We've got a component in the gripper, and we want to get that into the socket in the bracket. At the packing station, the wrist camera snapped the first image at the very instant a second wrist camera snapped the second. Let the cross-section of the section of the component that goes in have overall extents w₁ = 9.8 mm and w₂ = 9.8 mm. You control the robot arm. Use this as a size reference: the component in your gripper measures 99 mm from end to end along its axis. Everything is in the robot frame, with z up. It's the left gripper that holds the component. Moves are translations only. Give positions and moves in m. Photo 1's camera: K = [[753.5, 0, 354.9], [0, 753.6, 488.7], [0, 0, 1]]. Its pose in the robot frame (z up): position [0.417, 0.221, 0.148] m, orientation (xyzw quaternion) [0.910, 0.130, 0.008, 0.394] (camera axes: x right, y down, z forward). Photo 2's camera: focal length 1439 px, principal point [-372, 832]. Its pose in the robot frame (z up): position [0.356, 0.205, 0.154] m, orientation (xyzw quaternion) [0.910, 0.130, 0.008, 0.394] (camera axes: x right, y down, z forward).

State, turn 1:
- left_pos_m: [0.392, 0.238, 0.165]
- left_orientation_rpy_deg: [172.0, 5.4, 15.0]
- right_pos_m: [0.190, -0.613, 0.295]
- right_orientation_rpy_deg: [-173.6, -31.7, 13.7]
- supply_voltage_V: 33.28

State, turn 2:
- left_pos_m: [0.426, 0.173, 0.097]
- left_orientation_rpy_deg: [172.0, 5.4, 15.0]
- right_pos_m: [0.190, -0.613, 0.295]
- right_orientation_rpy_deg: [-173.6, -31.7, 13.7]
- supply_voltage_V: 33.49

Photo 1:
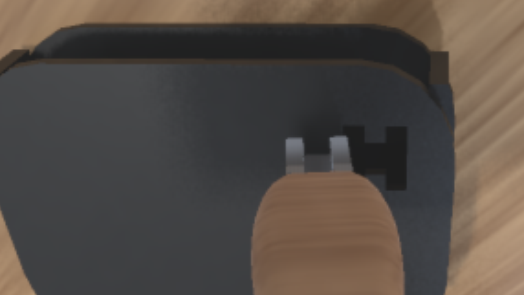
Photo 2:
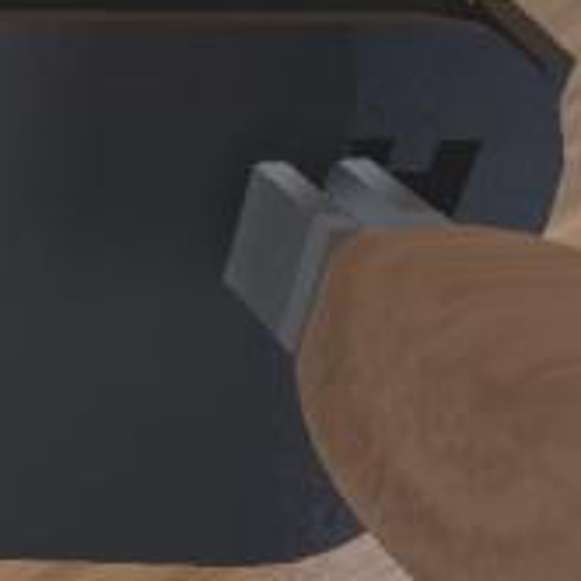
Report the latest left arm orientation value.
[172.0, 5.4, 15.0]

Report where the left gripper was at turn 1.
[0.392, 0.238, 0.165]

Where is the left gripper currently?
[0.426, 0.173, 0.097]
